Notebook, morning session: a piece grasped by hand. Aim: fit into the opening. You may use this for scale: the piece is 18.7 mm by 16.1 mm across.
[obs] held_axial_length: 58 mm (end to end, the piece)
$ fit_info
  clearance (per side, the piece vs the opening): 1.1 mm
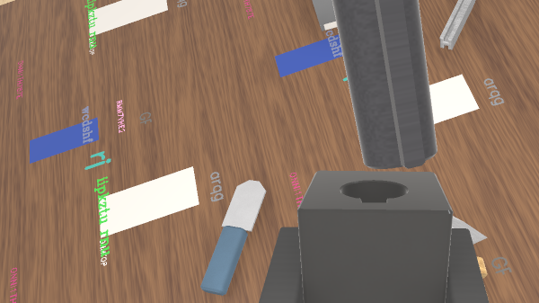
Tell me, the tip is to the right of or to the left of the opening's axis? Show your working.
Tip at (400, 159), opening at (374, 189)
Gap along the axis ≈ 13.5 mm
Pushed straight in, it lands at (398, 218)
Its miss has a component of 25.2 px right
Scale that way ≈ 3.94 px/mm
Offset = 25.2 / 3.94 = 6.4 mm
Answer: Right
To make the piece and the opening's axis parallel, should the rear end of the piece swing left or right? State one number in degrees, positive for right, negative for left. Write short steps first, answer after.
Tip at (400, 159)
20 mm back along its center line: (384, 60)
If it were straight, that would be at (403, 58)
The difference has a component of 19.0 px left
At about 5.03 px/mm, that's 19.0 / 5.03 = 3.8 mm
Its rear end leans asin(3.8 / 20) = 11° that way, so its tip points right
Answer: 11
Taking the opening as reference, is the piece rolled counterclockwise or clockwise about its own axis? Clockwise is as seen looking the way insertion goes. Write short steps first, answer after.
Across its tip, its midline runs from (368, 167) to (432, 152)
Matched to the opening, that would run from (367, 165) to (434, 153)
So it's rolled about 13° counterclockwise
Answer: Counterclockwise
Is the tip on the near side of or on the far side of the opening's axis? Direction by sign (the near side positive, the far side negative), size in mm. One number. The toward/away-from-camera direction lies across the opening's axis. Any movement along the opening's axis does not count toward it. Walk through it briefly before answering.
Tip at (400, 159), opening at (374, 189)
Gap along the axis ≈ 13.5 mm
Pushed straight in, it lands at (398, 218)
Its miss has a component of 28.6 px to the near side
Scale that way ≈ 1.22 px/mm
Offset = 28.6 / 1.22 = 23.4 mm
Answer: 23.4
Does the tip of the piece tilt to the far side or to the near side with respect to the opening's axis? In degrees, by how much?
1° to the near side
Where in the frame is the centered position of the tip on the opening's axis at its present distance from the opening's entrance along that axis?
(374, 139)
